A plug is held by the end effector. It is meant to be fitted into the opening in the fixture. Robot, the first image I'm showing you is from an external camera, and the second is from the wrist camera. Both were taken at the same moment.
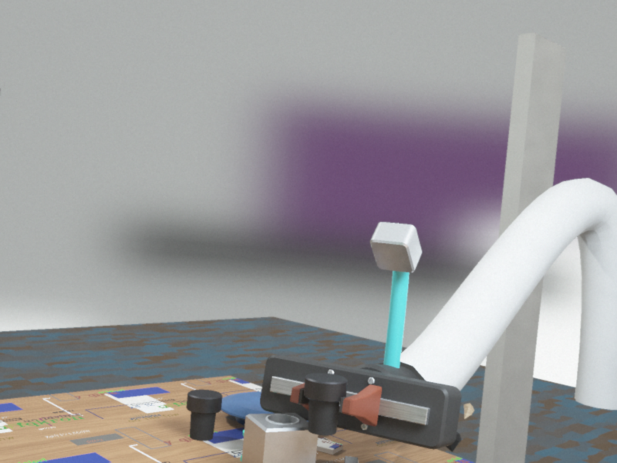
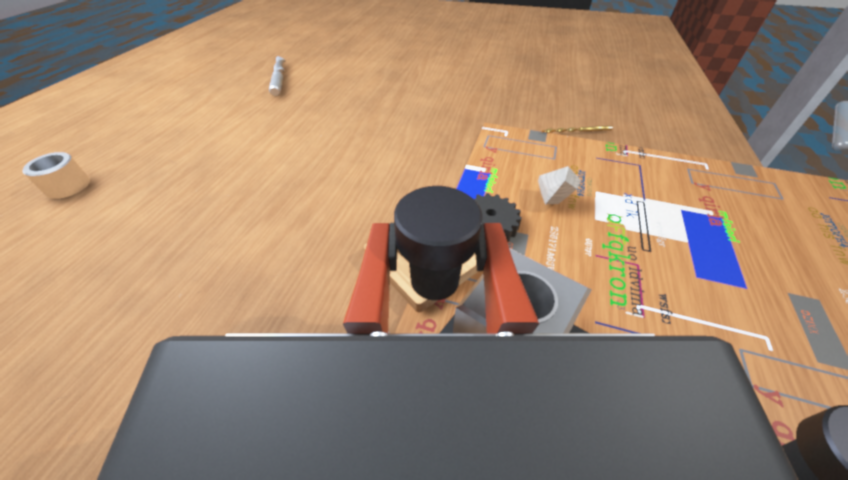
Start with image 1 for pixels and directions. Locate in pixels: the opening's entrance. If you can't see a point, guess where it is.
[282, 418]
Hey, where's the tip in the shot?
[322, 431]
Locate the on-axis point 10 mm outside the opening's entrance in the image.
[283, 405]
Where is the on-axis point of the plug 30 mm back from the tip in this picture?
[325, 389]
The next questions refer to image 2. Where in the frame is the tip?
[434, 280]
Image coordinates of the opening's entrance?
[526, 295]
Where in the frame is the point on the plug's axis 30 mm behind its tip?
[437, 229]
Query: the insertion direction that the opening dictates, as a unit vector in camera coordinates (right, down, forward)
[0.00, 0.69, 0.72]
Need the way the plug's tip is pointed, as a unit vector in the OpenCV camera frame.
[0.00, 0.70, 0.72]
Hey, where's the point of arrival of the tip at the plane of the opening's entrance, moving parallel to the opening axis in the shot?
[434, 280]
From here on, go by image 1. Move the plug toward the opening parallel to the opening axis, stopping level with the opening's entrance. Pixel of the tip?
[322, 431]
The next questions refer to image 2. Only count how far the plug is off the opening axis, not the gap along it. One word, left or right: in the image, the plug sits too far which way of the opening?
left
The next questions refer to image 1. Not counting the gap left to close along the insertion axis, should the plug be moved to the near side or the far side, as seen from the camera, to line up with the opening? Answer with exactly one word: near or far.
far
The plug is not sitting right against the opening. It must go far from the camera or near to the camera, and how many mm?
Far from the camera, by 23.1 mm.
